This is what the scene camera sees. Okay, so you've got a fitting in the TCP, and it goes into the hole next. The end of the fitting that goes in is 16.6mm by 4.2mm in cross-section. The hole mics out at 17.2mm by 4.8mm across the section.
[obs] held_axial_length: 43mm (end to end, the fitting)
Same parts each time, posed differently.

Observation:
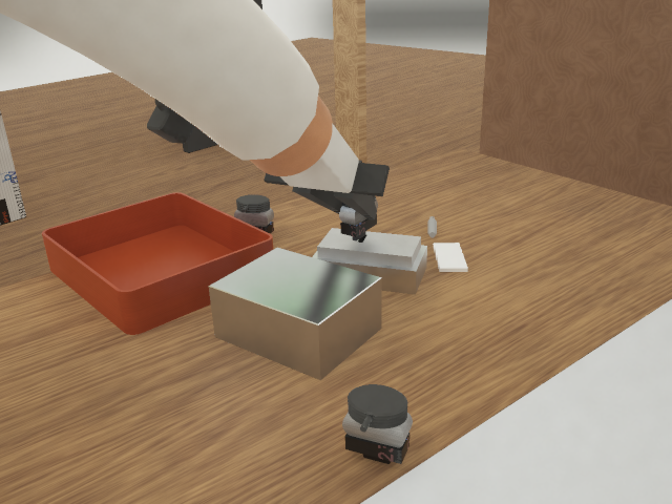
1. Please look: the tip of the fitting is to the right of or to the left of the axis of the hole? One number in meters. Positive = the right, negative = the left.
-0.0029
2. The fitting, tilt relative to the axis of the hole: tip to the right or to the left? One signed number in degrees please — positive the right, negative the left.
0
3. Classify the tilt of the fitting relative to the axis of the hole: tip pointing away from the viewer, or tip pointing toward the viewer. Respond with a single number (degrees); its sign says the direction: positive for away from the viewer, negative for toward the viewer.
0
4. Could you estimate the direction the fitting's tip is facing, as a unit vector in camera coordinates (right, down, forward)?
[0.03, 0.90, 0.43]

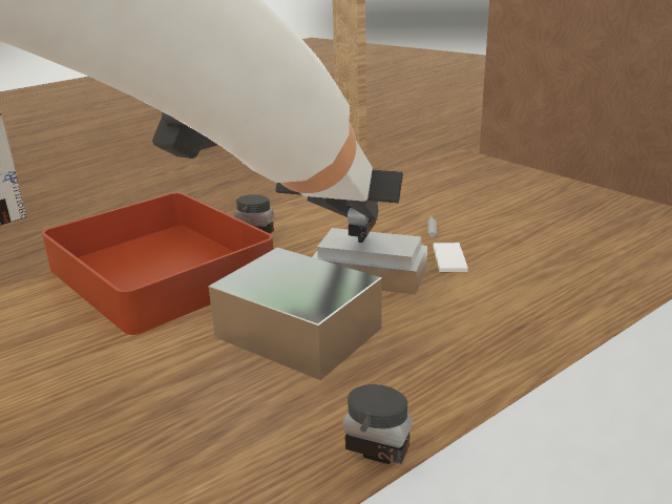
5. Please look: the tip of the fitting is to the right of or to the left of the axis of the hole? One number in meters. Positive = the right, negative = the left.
0.0000
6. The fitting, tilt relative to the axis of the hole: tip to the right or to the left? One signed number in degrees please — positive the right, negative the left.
0
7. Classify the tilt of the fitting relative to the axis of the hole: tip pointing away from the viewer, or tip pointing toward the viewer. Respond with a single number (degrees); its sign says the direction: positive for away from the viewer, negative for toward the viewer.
0
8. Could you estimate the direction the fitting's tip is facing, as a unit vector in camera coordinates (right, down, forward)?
[0.03, 0.90, 0.43]

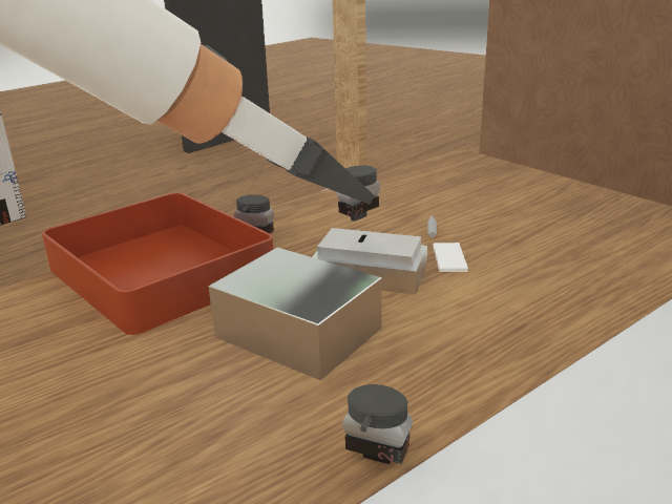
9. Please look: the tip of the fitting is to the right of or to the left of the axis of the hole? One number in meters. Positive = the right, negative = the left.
-0.0030
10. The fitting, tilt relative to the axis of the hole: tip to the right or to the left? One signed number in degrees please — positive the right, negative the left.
-1
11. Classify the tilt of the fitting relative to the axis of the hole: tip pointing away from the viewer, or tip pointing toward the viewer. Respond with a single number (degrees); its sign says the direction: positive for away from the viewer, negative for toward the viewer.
0
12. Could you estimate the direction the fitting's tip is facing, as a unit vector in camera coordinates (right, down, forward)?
[0.02, 0.90, 0.43]

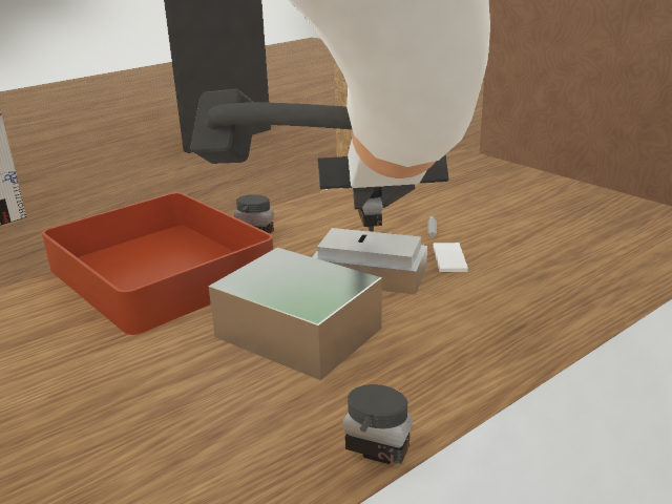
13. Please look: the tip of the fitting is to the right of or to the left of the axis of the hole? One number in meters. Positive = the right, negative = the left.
0.0067
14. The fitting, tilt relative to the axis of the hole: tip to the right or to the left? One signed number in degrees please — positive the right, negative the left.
0
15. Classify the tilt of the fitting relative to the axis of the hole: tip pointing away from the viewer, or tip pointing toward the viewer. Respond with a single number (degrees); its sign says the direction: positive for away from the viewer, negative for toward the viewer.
0
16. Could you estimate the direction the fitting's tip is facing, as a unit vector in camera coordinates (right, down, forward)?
[0.03, 0.90, 0.43]

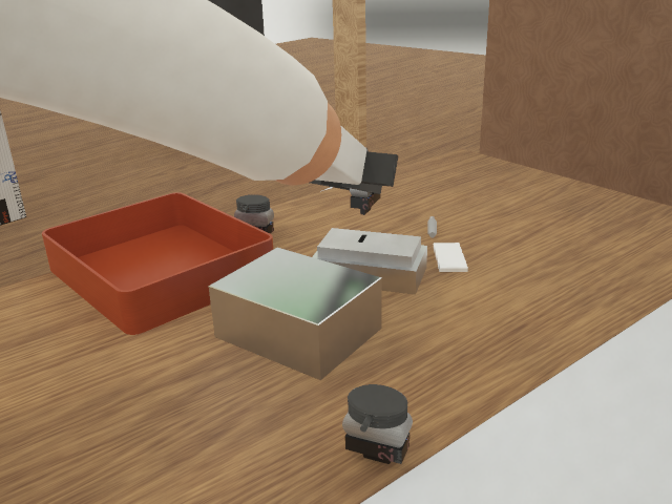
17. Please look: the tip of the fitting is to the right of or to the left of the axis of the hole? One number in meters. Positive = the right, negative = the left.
0.0031
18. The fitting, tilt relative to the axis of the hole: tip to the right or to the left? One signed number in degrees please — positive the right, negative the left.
-1
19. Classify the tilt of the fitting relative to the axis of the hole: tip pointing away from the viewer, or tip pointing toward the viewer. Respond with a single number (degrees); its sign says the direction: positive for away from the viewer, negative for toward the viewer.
-3
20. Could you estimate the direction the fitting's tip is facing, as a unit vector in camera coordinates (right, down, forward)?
[0.02, 0.92, 0.39]

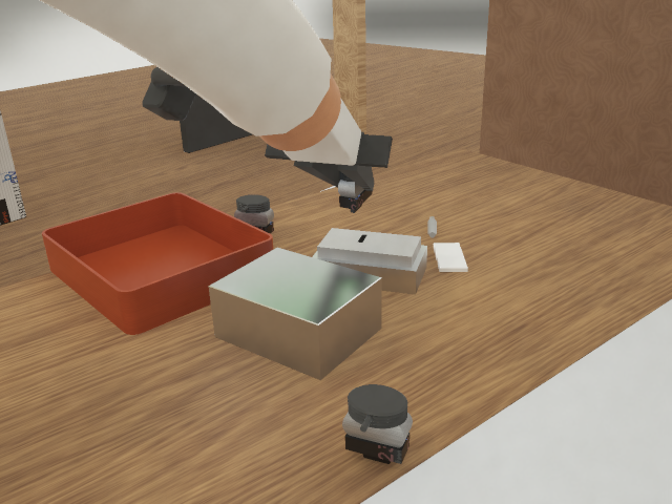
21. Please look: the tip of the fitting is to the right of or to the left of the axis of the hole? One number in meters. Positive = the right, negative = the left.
-0.0050
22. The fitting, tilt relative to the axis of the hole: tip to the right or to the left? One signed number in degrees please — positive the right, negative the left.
1
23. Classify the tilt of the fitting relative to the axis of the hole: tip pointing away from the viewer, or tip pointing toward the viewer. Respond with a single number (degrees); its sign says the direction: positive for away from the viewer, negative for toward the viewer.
5
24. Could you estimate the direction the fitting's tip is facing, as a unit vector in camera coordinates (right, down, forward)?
[0.04, 0.86, 0.51]

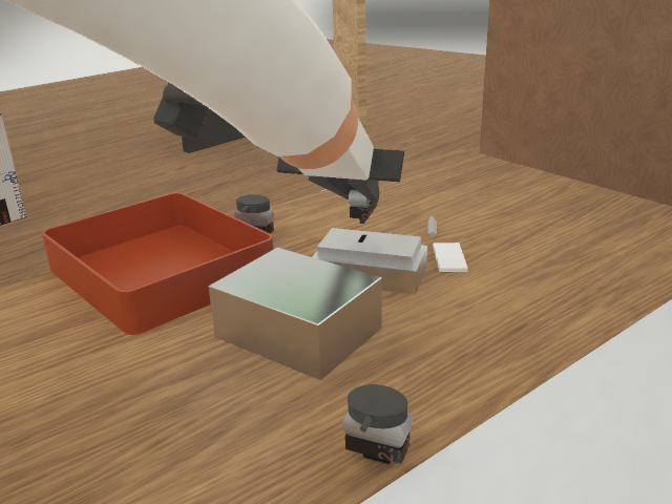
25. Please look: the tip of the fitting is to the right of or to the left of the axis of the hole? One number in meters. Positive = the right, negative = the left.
0.0016
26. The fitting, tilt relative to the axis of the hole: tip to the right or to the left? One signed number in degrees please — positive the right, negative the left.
1
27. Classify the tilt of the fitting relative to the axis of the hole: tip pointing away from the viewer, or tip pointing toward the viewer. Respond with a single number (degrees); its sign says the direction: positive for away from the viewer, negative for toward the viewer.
0
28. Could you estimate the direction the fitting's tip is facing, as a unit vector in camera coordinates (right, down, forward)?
[0.05, 0.90, 0.42]

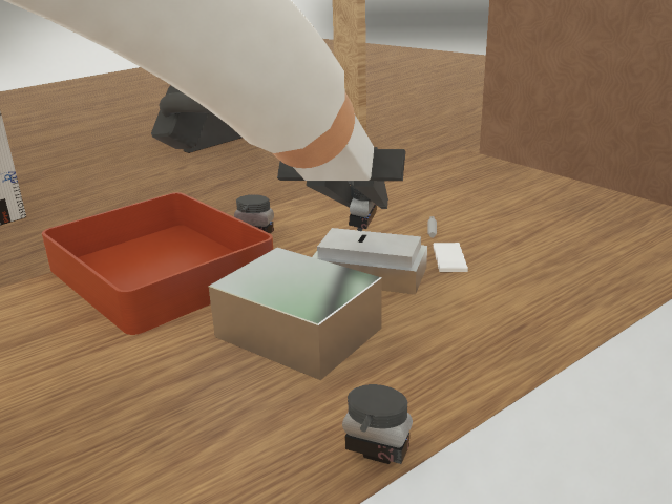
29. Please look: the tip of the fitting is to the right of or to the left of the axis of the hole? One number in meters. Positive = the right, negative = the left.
-0.0005
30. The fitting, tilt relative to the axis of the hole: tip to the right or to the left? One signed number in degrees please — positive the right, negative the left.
-6
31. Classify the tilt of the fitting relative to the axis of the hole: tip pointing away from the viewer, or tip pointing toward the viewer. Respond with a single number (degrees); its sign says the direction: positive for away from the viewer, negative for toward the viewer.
6
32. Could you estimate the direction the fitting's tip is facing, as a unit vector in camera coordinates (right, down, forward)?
[-0.08, 0.85, 0.53]
